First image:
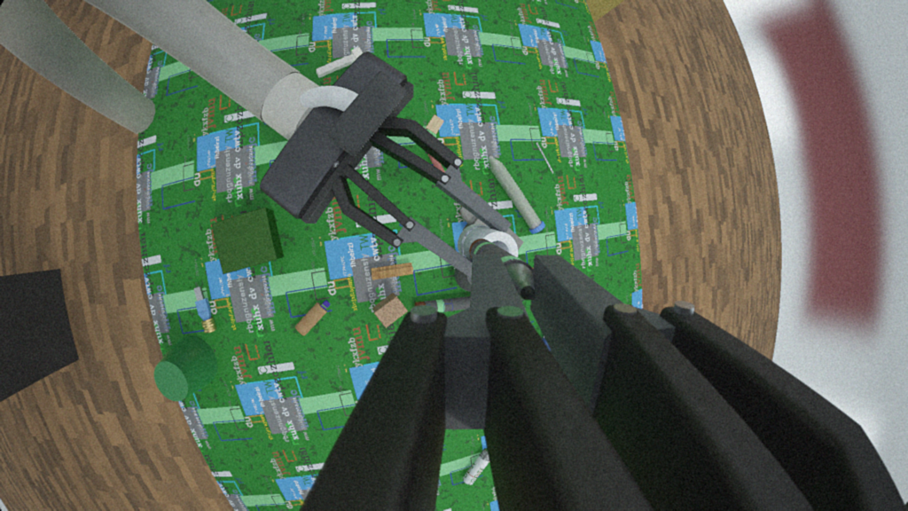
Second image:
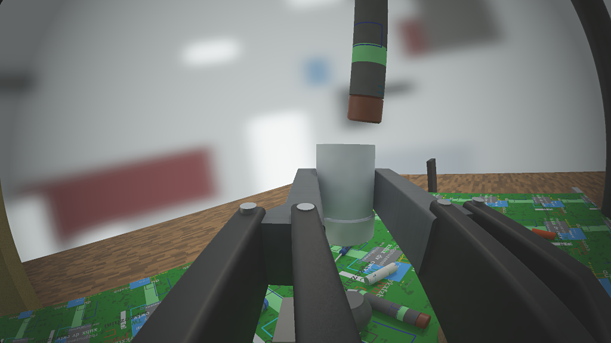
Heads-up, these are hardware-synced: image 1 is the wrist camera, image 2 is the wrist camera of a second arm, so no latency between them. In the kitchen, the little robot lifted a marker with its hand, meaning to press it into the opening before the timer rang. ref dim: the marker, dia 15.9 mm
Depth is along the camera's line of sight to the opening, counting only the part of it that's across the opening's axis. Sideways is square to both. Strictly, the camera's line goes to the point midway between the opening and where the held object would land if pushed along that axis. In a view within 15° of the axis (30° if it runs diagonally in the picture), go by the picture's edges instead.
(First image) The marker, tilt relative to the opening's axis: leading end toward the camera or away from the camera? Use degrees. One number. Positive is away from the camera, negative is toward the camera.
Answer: 10

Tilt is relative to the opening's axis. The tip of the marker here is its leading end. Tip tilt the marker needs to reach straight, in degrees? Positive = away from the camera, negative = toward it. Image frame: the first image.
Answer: -10°

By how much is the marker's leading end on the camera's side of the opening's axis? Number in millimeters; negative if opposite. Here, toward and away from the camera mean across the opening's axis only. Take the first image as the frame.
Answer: 16

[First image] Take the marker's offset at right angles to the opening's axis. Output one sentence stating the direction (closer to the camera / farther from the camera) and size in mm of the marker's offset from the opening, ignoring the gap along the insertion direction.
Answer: The marker is 16 mm closer to the camera.
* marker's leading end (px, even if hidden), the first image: x=481, y=250
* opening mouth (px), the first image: x=497, y=253
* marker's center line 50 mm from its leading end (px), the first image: x=494, y=262
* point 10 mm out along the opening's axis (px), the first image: x=503, y=256
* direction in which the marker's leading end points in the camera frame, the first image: [-0.06, -0.14, 0.99]
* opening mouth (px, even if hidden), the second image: x=345, y=144
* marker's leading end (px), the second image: x=364, y=121
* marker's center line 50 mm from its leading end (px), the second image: x=371, y=20
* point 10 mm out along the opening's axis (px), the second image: x=345, y=125
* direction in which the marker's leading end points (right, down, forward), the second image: [-0.08, 0.96, 0.28]
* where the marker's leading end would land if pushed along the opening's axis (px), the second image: x=364, y=144
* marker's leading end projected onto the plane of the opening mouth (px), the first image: x=476, y=248
